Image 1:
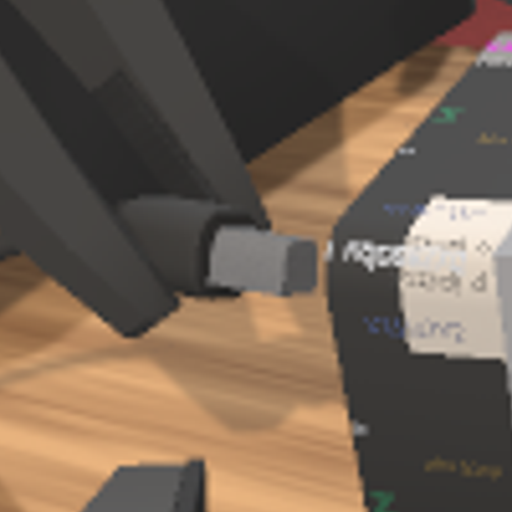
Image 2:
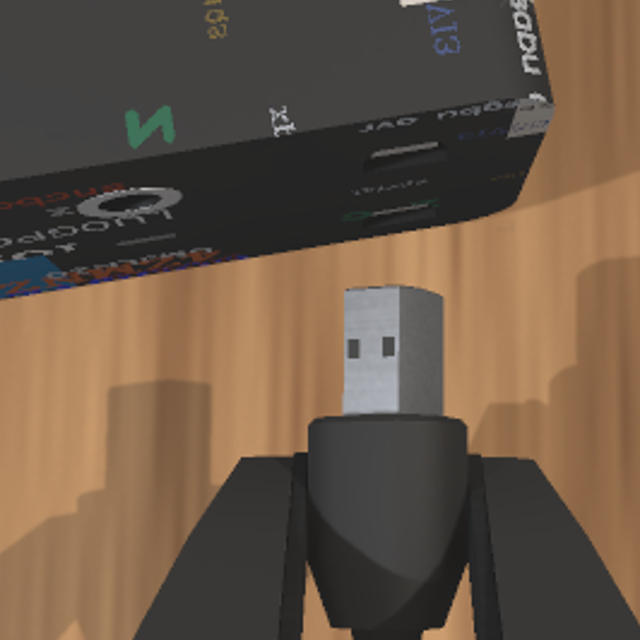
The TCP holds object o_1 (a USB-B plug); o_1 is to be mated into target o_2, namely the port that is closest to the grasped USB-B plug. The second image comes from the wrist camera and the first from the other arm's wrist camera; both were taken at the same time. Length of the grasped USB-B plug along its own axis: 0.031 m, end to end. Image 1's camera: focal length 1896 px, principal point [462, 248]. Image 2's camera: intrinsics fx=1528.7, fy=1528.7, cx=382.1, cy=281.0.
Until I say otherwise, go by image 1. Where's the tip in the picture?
[301, 267]
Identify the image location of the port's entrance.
[380, 294]
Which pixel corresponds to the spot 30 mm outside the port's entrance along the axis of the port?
[172, 277]
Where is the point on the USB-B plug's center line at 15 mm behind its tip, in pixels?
[210, 251]
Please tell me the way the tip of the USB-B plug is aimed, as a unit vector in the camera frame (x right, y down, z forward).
[0.85, 0.14, -0.51]
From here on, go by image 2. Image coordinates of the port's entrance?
[406, 156]
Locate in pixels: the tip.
[388, 291]
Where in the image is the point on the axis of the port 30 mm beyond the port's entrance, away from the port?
[462, 466]
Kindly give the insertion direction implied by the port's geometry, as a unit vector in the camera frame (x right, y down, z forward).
[-0.17, -0.97, 0.17]
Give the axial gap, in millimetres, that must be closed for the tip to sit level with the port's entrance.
13 mm
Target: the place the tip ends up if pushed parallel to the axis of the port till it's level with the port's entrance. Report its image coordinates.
[365, 161]
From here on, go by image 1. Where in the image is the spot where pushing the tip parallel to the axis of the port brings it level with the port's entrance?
[391, 274]
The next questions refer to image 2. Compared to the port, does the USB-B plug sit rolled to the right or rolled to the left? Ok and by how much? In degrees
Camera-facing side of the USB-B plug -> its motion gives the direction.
27 degrees left
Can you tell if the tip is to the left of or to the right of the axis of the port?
left
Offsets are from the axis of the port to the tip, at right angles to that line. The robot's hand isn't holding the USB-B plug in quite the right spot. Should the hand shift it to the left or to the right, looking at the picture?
It should shift it to the right.
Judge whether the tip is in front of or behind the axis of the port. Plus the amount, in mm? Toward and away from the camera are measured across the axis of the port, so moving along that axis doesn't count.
1 mm in front
